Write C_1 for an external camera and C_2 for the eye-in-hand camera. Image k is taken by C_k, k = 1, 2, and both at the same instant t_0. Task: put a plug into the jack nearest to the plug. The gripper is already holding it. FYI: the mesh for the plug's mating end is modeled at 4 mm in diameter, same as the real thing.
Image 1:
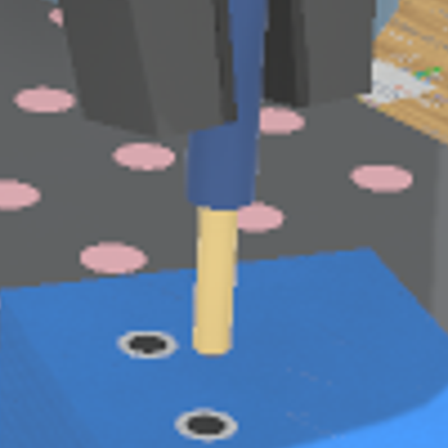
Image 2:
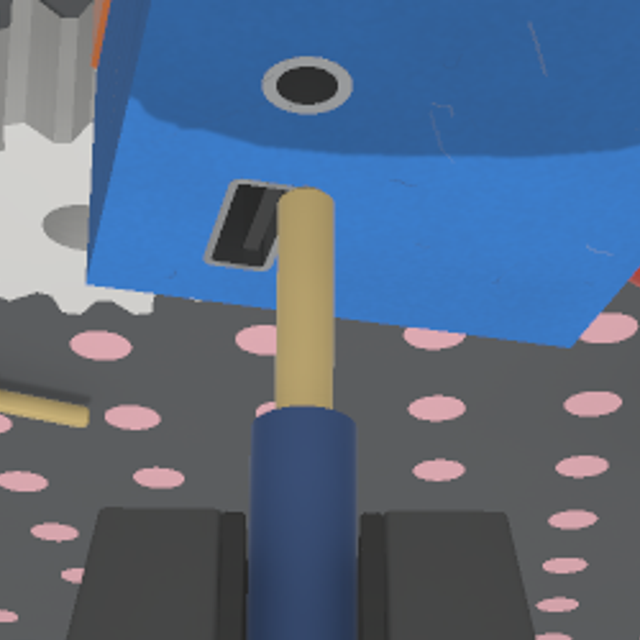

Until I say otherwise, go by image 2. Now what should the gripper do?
It's lined up and straight, so guide it straight in.
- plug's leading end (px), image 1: (211, 350)
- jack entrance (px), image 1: (206, 425)
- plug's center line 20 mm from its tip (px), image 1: (220, 178)
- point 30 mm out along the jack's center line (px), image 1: (220, 169)
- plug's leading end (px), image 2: (306, 197)
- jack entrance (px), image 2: (307, 85)
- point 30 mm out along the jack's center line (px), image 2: (303, 467)
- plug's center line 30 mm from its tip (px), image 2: (302, 595)
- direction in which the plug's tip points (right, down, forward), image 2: [0.01, -0.96, 0.27]
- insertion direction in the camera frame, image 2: [0.01, -0.96, 0.27]
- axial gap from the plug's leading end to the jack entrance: 9.1 mm
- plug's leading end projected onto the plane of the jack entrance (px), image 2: (307, 87)
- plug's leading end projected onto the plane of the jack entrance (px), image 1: (207, 426)
